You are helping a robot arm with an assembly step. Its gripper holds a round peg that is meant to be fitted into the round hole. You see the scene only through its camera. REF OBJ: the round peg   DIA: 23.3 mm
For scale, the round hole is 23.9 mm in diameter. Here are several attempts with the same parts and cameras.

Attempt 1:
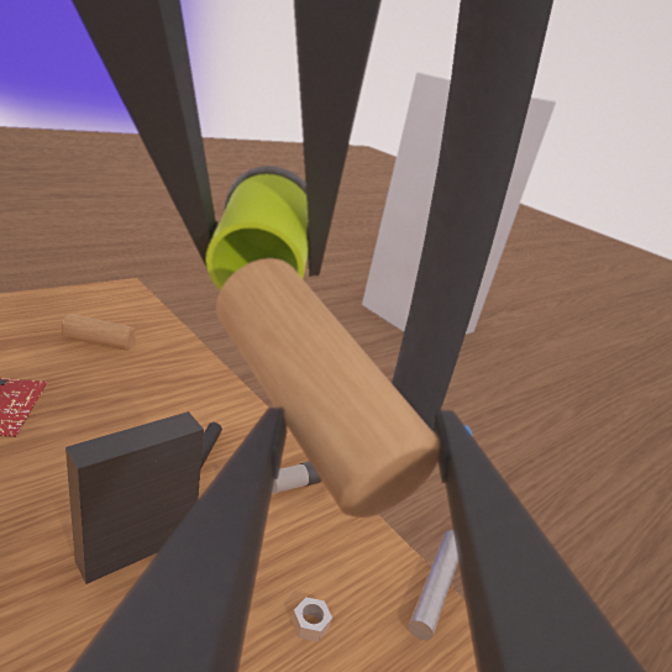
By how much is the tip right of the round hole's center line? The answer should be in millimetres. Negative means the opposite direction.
2.1
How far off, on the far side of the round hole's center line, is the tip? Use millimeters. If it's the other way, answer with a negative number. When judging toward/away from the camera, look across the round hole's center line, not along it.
0.2
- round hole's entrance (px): (255, 267)
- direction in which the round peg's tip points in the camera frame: [-0.50, -0.65, 0.58]

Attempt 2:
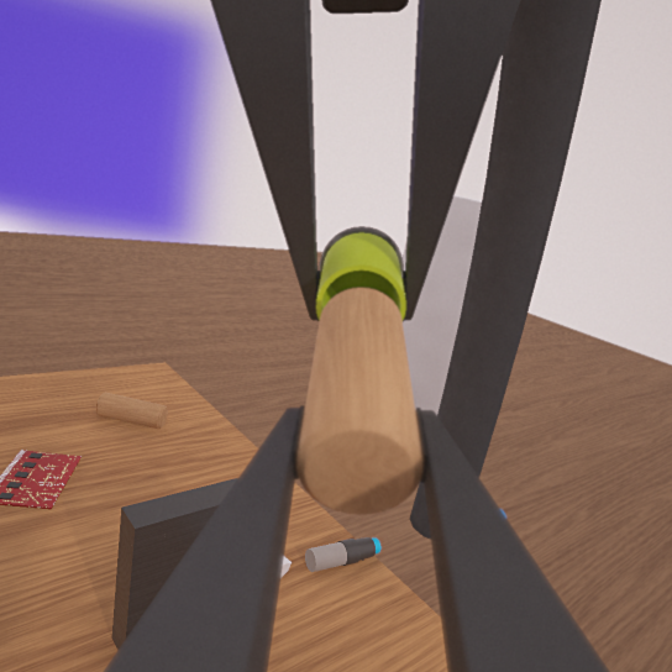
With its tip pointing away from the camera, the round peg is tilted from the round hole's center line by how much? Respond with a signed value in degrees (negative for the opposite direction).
0
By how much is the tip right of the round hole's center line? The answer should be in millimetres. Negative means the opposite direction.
0.0
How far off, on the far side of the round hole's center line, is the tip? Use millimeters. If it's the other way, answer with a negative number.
0.0
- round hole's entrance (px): (360, 307)
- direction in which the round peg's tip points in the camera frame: [0.06, -0.49, 0.87]

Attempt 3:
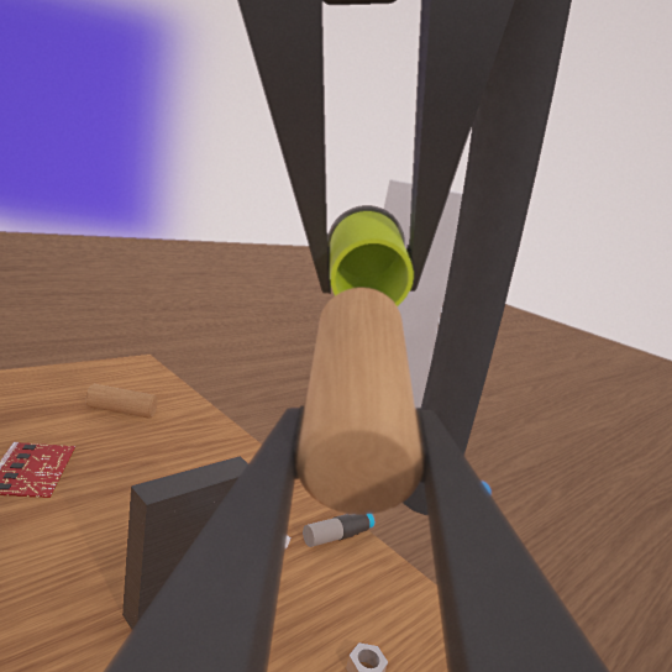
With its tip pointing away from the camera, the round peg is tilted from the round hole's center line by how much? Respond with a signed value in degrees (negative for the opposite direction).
1
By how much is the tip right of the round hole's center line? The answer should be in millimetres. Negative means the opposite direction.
-5.4
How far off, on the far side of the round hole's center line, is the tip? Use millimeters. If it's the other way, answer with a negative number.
1.4
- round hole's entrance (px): (371, 278)
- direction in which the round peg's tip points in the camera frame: [0.06, -0.49, 0.87]

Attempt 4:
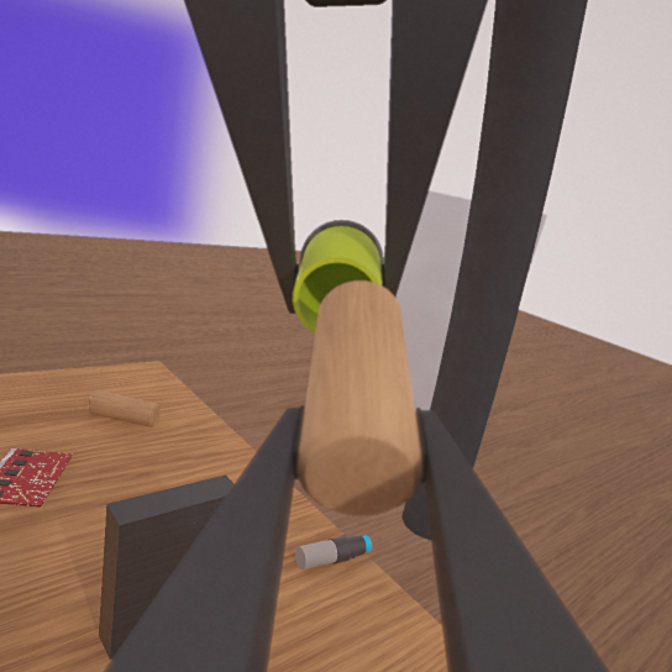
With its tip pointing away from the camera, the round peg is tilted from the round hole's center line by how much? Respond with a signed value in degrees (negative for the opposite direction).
-3
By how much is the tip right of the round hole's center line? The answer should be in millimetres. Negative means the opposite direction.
6.6
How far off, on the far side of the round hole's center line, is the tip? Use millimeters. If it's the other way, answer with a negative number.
-0.3
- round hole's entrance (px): (337, 300)
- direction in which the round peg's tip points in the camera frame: [0.05, -0.54, 0.84]

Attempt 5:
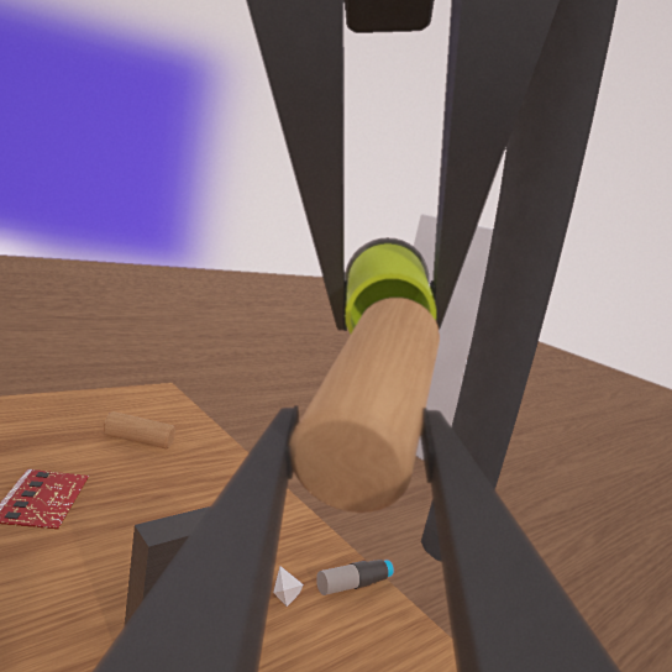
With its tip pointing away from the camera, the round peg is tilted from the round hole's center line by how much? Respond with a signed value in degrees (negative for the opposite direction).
3
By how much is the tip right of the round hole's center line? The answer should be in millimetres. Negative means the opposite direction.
1.6
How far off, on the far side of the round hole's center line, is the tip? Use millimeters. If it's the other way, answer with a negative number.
1.7
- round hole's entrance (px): (390, 316)
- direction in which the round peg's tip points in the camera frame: [0.26, -0.42, 0.87]

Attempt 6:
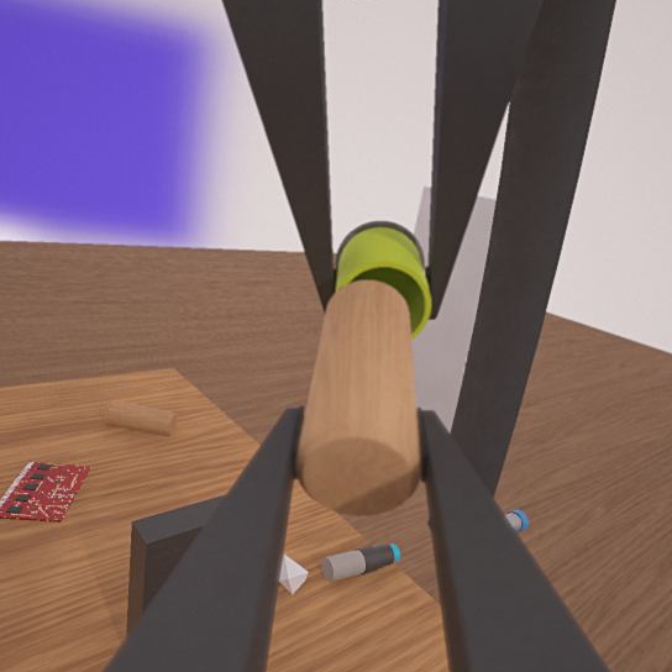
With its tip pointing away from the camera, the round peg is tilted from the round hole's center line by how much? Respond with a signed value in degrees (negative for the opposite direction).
-3
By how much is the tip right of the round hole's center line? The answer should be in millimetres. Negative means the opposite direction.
-4.3
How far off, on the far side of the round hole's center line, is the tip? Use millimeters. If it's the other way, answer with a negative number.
2.0
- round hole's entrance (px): (382, 307)
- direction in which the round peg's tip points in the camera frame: [0.09, -0.54, 0.84]

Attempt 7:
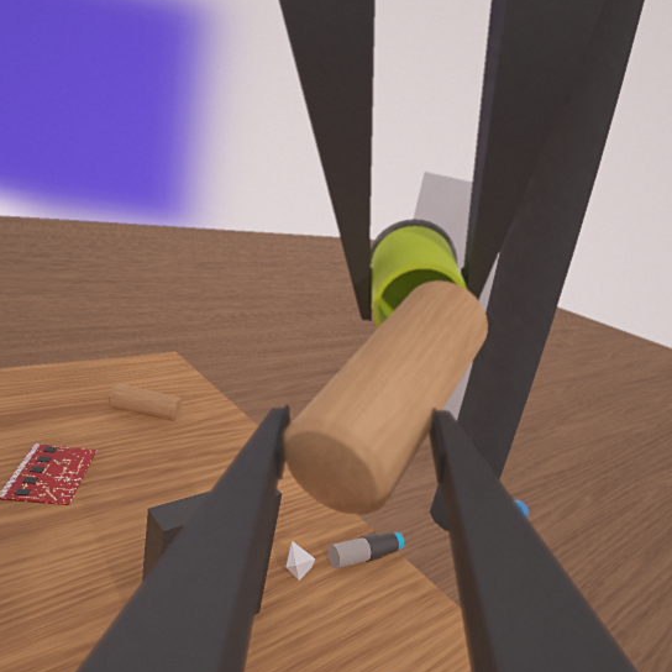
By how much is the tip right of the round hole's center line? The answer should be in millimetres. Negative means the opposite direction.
6.0
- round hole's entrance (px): (420, 308)
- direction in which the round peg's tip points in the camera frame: [0.50, -0.52, 0.70]
